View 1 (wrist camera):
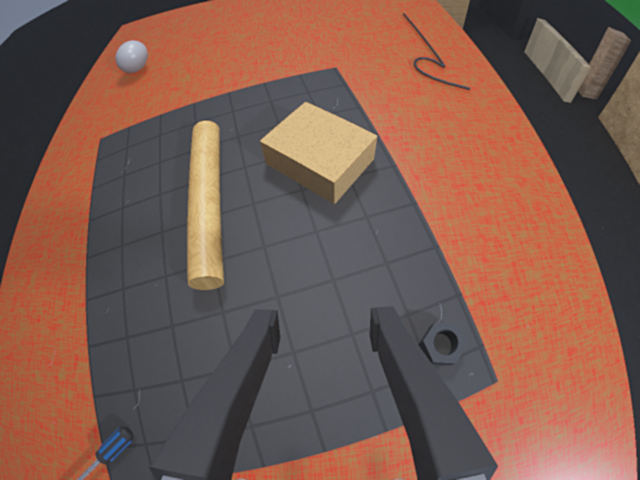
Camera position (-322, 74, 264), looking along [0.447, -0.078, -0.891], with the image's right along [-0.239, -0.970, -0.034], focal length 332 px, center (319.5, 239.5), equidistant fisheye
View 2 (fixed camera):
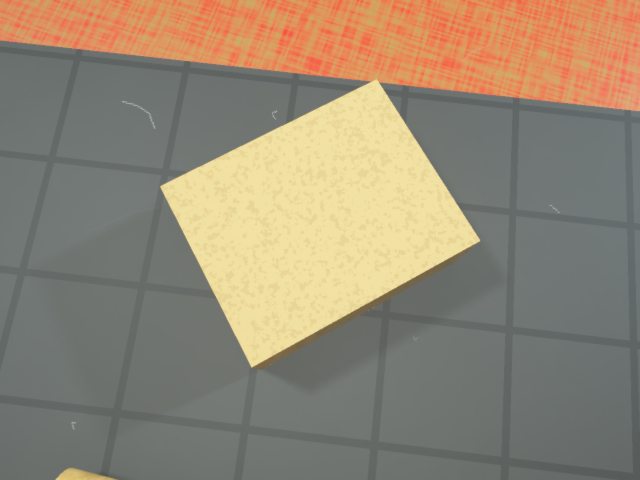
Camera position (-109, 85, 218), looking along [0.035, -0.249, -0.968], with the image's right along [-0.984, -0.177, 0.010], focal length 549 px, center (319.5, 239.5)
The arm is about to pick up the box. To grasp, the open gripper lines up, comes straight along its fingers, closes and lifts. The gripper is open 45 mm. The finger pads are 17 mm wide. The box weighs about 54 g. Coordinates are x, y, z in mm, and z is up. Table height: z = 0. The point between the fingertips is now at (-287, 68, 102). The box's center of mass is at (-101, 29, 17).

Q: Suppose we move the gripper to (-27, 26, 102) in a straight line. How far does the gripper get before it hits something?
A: All the way
